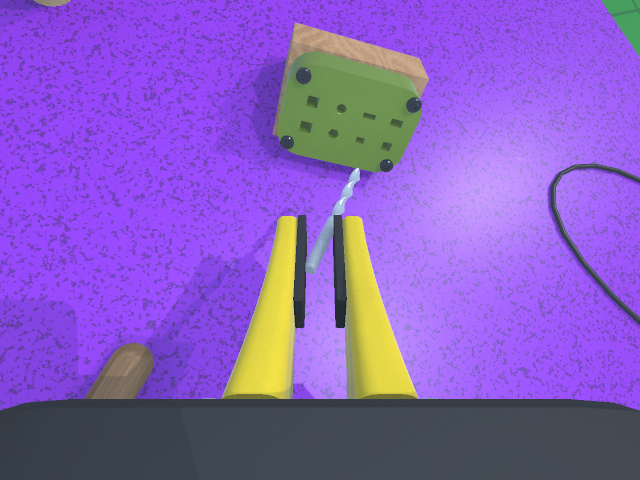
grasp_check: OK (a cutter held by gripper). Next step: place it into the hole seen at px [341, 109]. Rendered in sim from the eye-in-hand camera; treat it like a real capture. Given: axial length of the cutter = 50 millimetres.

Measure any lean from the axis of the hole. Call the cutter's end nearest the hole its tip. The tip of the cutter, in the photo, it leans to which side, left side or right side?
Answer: right
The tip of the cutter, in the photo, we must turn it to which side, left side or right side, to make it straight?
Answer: left
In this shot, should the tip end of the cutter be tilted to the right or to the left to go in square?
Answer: It should be tilted to the left.
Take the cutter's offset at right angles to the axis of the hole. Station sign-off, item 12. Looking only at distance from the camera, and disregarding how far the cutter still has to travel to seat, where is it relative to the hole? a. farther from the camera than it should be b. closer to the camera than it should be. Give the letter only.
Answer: a
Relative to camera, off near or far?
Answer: Far
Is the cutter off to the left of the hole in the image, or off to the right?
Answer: It's off to the right.
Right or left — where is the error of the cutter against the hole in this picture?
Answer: Right
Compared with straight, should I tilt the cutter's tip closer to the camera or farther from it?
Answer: Closer to the camera.
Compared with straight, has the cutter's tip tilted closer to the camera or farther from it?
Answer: Farther from the camera.
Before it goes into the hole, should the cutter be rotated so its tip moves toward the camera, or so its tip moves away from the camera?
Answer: It should be rotated so its tip moves toward the camera.
